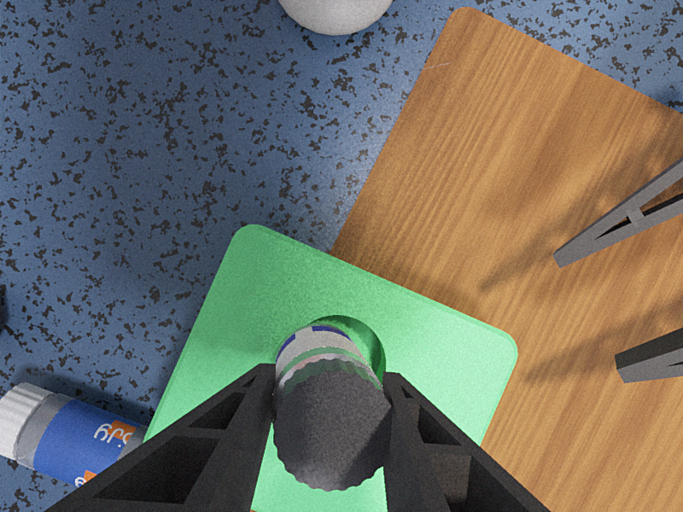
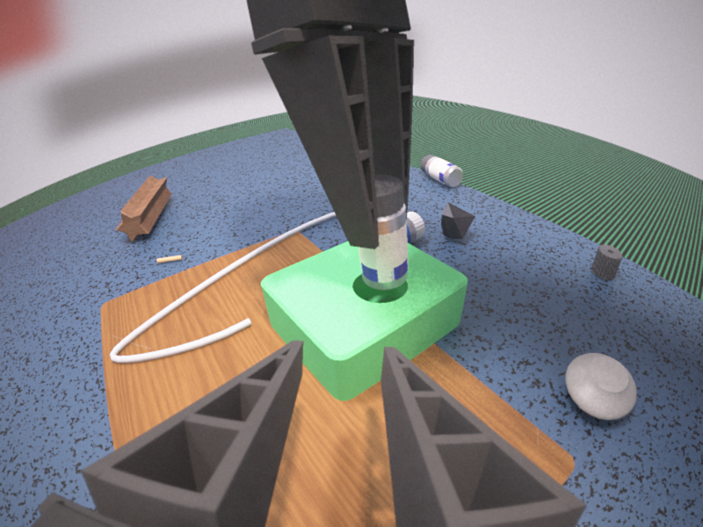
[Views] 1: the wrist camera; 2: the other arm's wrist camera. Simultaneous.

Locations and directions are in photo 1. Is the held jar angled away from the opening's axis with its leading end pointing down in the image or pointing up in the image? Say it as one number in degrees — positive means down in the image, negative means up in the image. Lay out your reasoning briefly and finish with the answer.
Leading end at [317, 364]
50 mm back along its center line: [329, 412]
If it were straight, that would be at [310, 404]
The difference has a component of 8.4 px down in the image
At about 4.07 px/mm, that's 8.4 / 4.07 = 2.1 mm
Its tail end leans asin(2.1 / 50) = 2° that way, so its leading end points up in the image
Answer: -2
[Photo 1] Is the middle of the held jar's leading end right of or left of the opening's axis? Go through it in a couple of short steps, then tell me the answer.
Leading end at [317, 364], opening at [336, 364]
Gap along the axis ≈ 2.6 mm
Pushed straight in, it lands at [317, 362]
Its miss has a component of 18.9 px left
Scale that way ≈ 2.89 px/mm
Offset = 18.9 / 2.89 = 6.5 mm
Answer: Left
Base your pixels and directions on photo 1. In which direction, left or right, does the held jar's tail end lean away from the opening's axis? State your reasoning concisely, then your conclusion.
Leading end at [317, 364]
50 mm back along its center line: [329, 412]
If it were straight, that would be at [310, 404]
The difference has a component of 19.8 px right
At about 4.06 px/mm, that's 19.8 / 4.06 = 4.9 mm
Its tail end leans asin(4.9 / 50) = 6° that way, so its leading end points left
Answer: Right
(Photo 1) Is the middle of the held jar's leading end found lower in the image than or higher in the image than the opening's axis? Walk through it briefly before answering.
Leading end at [317, 364], opening at [336, 364]
Gap along the axis ≈ 2.6 mm
Pushed straight in, it lands at [317, 362]
Its miss has a component of 1.8 px up in the image
Scale that way ≈ 2.9 px/mm
Offset = 1.8 / 2.9 = 0.6 mm
Answer: Higher
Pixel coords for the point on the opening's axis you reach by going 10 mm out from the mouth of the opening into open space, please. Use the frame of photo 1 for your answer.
[336, 370]
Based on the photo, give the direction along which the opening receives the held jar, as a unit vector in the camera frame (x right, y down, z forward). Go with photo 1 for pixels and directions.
[-0.01, 0.01, 1.00]
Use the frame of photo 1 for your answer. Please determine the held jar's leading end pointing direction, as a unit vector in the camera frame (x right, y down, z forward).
[-0.11, -0.03, 0.99]
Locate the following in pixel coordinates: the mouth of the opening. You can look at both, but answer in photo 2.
[380, 285]
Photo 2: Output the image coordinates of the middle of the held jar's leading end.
[385, 276]
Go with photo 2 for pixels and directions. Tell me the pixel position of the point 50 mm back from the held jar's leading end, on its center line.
[378, 206]
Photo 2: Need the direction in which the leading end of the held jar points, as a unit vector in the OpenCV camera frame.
[0.13, 0.78, 0.62]
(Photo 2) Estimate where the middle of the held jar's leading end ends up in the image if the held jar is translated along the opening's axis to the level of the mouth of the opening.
[385, 279]
